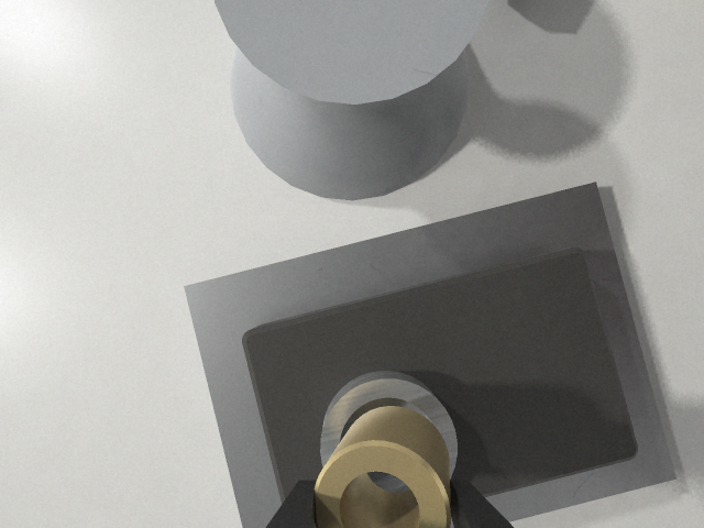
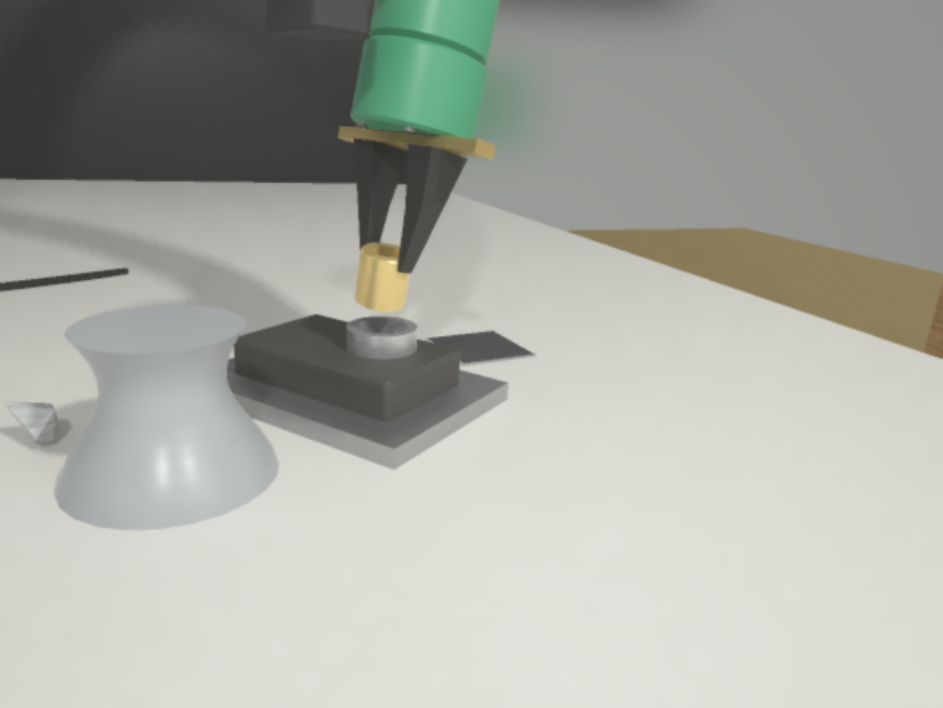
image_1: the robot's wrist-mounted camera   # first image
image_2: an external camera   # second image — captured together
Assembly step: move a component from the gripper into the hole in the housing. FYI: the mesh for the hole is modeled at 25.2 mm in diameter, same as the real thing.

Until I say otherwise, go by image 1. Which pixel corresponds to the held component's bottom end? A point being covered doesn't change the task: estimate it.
[394, 460]
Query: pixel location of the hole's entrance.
[388, 447]
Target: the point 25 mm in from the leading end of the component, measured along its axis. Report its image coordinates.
[379, 511]
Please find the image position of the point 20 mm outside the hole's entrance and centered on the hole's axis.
[397, 479]
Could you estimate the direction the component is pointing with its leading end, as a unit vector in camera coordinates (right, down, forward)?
[0.20, 0.03, 0.98]
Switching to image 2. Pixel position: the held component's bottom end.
[380, 300]
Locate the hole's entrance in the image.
[382, 325]
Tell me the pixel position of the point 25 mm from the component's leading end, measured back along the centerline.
[387, 252]
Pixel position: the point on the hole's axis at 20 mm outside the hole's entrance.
[382, 286]
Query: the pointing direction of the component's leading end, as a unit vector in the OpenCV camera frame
[-0.19, 0.87, 0.45]
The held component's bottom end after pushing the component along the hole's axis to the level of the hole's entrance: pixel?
[379, 326]
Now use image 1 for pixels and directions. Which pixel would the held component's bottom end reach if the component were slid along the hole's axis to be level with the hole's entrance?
[389, 441]
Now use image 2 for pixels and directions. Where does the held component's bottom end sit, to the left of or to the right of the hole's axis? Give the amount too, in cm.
left, 0.12 cm
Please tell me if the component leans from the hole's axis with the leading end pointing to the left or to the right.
left
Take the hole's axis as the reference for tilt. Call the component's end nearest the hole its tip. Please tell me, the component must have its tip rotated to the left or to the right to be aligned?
To the right.
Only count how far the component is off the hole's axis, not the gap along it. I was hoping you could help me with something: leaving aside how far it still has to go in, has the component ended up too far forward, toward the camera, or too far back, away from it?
forward
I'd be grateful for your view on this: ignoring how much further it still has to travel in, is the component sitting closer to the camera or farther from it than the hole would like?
closer
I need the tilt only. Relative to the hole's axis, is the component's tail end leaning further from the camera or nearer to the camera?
nearer
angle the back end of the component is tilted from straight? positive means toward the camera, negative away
+9°
